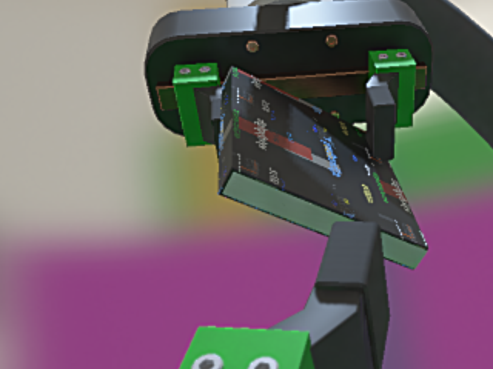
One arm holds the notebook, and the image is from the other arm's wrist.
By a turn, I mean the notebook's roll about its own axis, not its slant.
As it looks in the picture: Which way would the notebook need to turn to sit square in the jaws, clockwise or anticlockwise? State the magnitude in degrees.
31.6° anticlockwise
